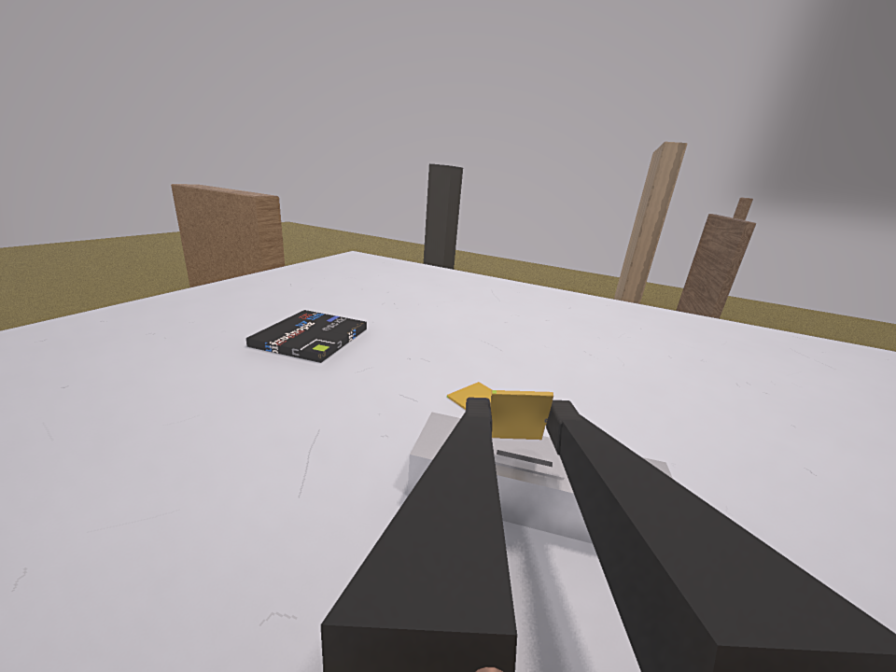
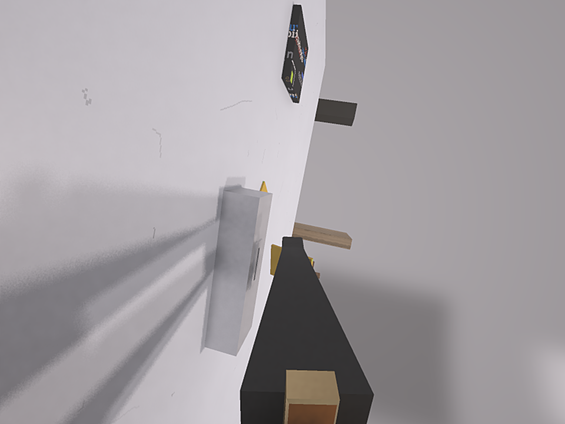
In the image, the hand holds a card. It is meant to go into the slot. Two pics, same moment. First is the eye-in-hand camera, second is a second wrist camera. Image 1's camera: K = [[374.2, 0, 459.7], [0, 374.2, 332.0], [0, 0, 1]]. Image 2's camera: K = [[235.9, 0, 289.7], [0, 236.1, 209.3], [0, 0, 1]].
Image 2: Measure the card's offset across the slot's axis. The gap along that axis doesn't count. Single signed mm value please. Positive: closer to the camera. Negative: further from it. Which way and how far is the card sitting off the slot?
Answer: 2.0
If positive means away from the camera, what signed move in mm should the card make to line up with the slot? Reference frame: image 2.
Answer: +2.0 mm
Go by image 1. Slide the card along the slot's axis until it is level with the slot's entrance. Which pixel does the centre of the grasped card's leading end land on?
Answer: (511,454)
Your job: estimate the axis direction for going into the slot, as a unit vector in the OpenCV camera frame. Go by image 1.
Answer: [-0.10, 0.92, 0.38]
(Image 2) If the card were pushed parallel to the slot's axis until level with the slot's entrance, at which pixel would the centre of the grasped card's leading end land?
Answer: (258,256)
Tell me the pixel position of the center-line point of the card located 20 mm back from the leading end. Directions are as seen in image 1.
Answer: (519,410)
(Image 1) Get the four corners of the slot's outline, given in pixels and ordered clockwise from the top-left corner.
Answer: (497,449), (552,462), (552,467), (496,454)
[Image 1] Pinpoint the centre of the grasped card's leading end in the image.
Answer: (514,437)
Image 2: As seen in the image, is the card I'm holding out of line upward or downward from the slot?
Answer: upward
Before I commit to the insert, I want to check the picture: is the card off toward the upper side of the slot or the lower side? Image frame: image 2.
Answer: It's off toward the upper side in the picture.
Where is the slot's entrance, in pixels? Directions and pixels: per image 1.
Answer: (524,458)
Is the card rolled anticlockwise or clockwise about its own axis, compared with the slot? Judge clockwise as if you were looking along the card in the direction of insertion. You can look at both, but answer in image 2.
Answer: Anticlockwise
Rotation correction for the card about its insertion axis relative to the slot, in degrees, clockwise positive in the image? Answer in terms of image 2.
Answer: +11
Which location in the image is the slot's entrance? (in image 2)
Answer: (256,264)
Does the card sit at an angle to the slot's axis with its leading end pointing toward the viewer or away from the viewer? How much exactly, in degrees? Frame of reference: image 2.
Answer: 20° away
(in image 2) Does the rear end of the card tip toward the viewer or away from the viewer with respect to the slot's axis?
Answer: Toward
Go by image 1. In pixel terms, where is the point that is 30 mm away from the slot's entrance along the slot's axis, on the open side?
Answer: (535,402)
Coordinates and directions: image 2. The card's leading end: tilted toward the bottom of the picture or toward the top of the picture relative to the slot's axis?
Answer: Up
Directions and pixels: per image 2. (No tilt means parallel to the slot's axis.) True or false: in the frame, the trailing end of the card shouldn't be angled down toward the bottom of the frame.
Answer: True
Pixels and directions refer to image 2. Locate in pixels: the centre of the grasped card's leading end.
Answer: (271,259)
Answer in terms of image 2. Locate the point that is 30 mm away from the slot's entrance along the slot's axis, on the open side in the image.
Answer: (297,273)
